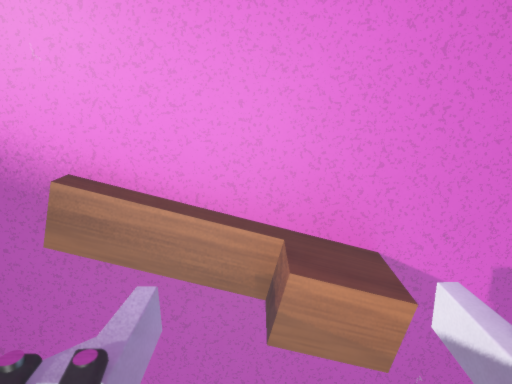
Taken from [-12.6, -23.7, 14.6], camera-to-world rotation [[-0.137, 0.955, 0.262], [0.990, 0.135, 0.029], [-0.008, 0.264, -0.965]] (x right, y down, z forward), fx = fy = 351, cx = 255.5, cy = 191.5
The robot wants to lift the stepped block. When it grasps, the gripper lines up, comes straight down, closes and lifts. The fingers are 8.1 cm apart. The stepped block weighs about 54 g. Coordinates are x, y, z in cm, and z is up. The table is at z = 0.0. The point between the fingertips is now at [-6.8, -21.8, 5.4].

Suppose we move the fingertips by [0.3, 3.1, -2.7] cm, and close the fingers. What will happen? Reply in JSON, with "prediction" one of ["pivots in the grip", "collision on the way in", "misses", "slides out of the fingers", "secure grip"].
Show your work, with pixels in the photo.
Open fingertips: [261, 283] and [477, 280]
Their height above the table: 2.7 cm
Way in: clear.
The fingers overlap it by 1.4 cm from their tips.
Width at the pads: 4.7 cm
Once gripped, the pads press on it about 5° from head-on.
Weight: about 54 g
Center of mass: [261, 269], 2.9 cm horizontally from the middle of where it's gripped
The pads can hold that.
Answer: {"prediction": "secure grip"}

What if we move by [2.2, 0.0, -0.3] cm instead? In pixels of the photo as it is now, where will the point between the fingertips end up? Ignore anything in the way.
[283, 363]

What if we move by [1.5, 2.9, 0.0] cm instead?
[379, 361]

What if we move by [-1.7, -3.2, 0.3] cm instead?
[192, 246]

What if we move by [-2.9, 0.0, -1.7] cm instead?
[305, 199]

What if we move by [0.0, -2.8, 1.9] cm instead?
[190, 340]

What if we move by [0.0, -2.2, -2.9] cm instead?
[231, 254]
